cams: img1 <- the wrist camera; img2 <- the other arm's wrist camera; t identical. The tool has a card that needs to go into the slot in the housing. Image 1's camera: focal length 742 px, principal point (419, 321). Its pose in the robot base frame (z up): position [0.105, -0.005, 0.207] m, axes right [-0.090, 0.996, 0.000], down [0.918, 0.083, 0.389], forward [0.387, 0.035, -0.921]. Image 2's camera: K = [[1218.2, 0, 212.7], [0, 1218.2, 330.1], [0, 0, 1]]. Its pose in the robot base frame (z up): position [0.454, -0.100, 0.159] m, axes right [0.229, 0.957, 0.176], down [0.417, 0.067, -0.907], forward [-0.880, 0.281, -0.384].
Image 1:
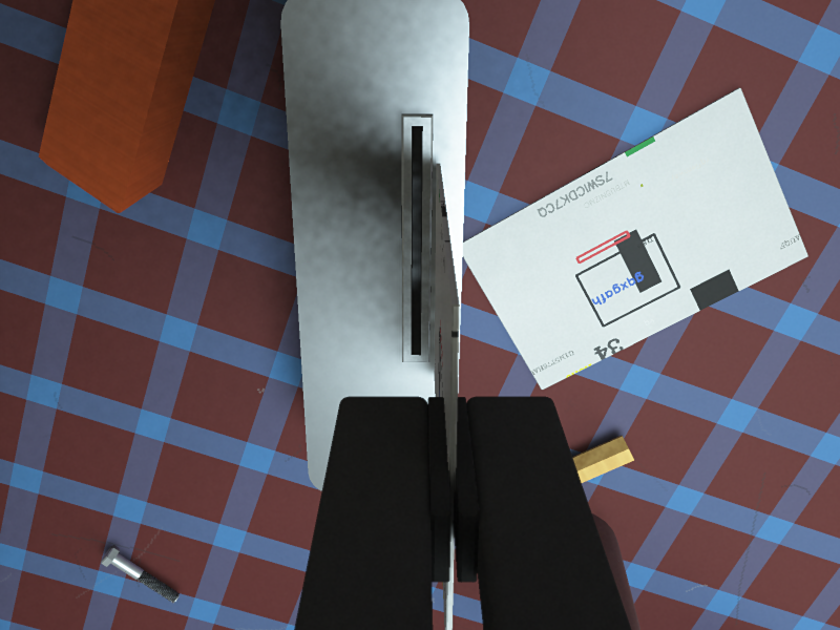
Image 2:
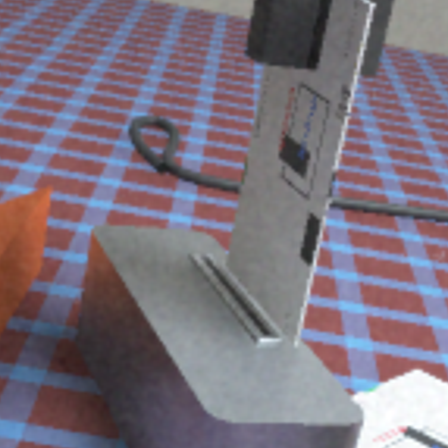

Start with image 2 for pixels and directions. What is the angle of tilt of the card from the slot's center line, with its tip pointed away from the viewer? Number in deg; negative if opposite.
0
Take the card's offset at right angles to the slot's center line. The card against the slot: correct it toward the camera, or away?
away
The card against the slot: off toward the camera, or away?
toward the camera
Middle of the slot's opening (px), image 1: (416, 247)
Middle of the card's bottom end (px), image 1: (437, 277)
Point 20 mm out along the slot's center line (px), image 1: (416, 276)
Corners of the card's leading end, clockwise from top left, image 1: (436, 169), (440, 169), (437, 373), (434, 373)
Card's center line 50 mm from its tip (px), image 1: (443, 372)
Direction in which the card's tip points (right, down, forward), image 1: [0.00, -0.39, 0.92]
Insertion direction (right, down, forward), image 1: [0.00, -0.39, 0.92]
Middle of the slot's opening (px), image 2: (233, 292)
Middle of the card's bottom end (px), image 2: (258, 303)
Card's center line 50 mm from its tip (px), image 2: (296, 124)
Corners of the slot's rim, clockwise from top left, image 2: (199, 255), (207, 255), (272, 335), (264, 335)
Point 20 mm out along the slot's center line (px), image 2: (247, 224)
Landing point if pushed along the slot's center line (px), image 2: (258, 304)
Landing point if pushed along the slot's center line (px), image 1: (437, 277)
